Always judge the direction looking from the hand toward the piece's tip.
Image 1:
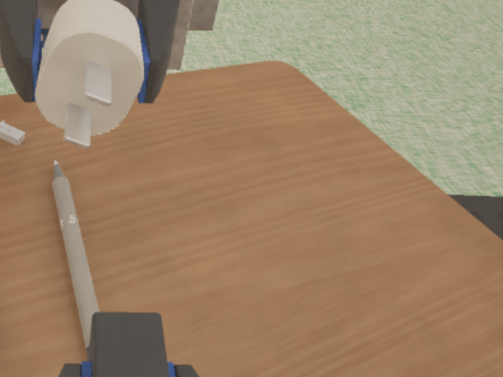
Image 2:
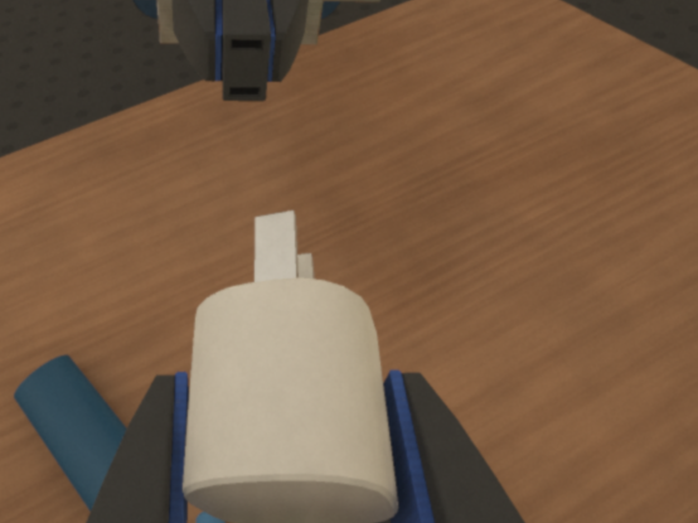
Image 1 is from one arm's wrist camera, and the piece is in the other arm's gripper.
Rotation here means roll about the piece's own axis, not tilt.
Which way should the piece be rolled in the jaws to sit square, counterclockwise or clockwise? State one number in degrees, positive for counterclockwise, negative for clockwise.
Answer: -20.1
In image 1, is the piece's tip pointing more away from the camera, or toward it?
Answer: Toward
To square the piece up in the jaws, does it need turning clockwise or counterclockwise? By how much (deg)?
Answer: 20.1° clockwise
